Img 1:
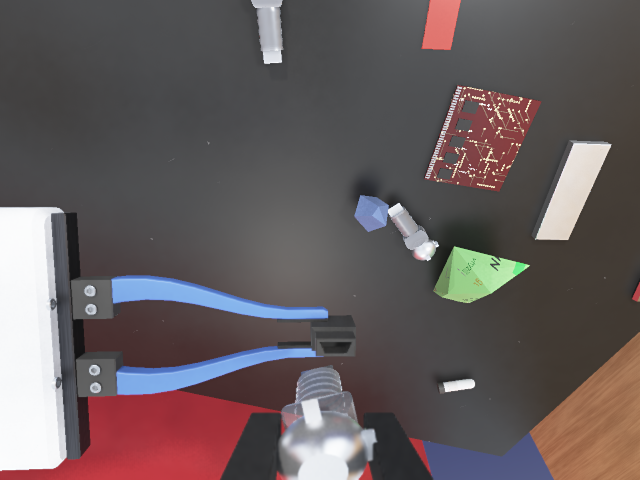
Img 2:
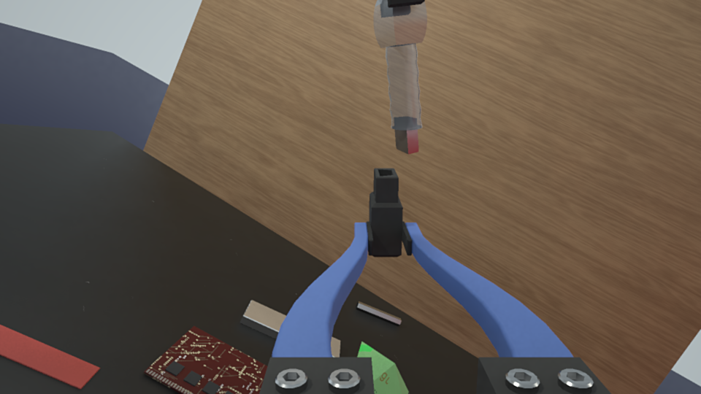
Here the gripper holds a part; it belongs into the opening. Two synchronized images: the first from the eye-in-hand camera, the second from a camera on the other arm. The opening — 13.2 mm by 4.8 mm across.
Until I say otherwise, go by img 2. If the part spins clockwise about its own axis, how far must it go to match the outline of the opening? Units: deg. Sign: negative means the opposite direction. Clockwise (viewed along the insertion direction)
13
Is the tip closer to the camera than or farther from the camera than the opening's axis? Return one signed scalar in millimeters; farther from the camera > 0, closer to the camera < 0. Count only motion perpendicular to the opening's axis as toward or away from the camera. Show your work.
Img 2: tip at (408, 150), opening at (385, 172)
Img 1: tip at (318, 373), opening at (335, 347)
Let g be the gap along the axis, d the offset away from img 2's camera, and s the offset to the right in img 2
s ≈ 7.5 mm
In img 2 it looks 7.3 mm out along the axis: 0.98 g + 0.2 d = 7.3
In img 1 it looks -8.9 mm across the axis (right is positive): 0.95 d - 0.31 s = -8.9
Solving: g = 8.9 mm, d = -6.9 mm
Answer: -6.9
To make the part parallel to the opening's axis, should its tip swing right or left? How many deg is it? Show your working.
Tip at (408, 150)
30 mm back along its center line: (401, 58)
If it were straight, that would be at (410, 57)
The difference has a component of 9.5 px left
At about 3.15 px/mm, that's 9.5 / 3.15 = 3.0 mm
Its back end leans asin(3.0 / 30) = 6° that way, so its tip points right
Answer: 6 degrees left
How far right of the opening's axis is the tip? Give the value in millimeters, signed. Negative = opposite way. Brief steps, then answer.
Tip at (408, 150), opening at (385, 172)
Gap along the axis ≈ 8.9 mm
Pushed straight in, it lands at (407, 176)
Its miss has a component of 21.7 px right
Scale that way ≈ 2.89 px/mm
Offset = 21.7 / 2.89 = 7.5 mm
Answer: 7.5
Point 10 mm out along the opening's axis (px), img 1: (337, 357)
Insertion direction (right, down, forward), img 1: [-0.02, -0.10, 0.99]
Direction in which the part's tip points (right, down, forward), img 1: [0.00, 0.00, 1.00]
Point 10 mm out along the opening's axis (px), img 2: (386, 144)
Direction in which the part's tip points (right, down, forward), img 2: [0.10, 0.96, 0.27]
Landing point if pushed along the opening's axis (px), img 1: (317, 364)
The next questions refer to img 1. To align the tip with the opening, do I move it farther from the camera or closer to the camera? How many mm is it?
5.6 mm closer
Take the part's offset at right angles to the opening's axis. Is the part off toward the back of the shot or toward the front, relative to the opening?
Toward the back
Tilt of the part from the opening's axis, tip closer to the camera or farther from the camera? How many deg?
6 degrees farther
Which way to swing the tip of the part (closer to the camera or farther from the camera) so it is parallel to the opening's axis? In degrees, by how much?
6 degrees closer
